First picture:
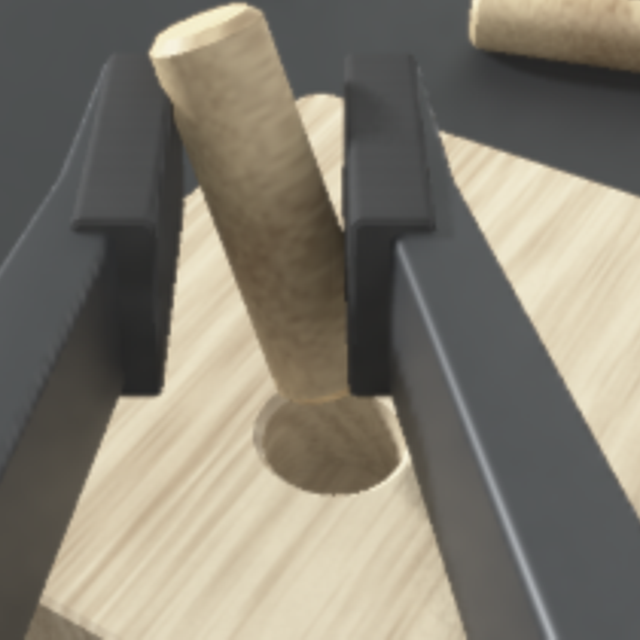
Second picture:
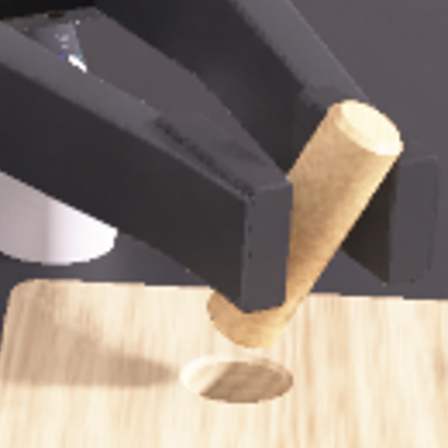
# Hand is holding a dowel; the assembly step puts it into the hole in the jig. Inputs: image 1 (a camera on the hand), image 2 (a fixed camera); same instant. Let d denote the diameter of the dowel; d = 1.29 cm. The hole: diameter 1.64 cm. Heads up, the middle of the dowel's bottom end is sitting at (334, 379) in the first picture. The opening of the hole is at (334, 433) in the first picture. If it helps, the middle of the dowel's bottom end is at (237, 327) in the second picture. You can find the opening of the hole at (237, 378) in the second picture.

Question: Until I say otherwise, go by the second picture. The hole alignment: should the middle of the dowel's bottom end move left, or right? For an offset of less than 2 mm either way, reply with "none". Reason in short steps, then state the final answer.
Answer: Bottom at (237, 327), hole at (237, 378)
Gap along the axis ≈ 8.7 mm
Pushed straight in, it lands at (234, 376)
Its miss has a component of 2.4 px left
Scale that way ≈ 6.14 px/mm
Offset = 2.4 / 6.14 = 0.4 mm
Answer: none
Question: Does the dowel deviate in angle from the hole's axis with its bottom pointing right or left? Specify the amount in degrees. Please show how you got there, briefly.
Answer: Bottom at (237, 327)
30 mm back along its center line: (329, 185)
If it were straight, that would be at (246, 156)
The difference has a component of 84.3 px right
At about 6.35 px/mm, that's 84.3 / 6.35 = 13.3 mm
Its rear end leans asin(13.3 / 30) = 26° that way, so its bottom points left
Answer: 26 deg left
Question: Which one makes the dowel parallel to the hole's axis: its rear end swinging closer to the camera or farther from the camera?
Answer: Farther
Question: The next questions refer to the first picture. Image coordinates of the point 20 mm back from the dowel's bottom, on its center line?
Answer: (273, 214)
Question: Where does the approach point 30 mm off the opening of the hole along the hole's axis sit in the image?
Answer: (336, 219)
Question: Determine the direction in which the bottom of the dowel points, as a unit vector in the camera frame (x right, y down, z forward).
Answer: [0.34, 0.93, 0.12]
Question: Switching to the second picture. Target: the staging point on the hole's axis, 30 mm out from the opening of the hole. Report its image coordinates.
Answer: (246, 208)
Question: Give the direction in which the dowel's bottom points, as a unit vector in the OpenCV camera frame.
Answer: [-0.46, 0.72, 0.53]
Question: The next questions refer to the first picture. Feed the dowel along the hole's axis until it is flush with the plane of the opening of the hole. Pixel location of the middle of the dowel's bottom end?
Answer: (334, 438)
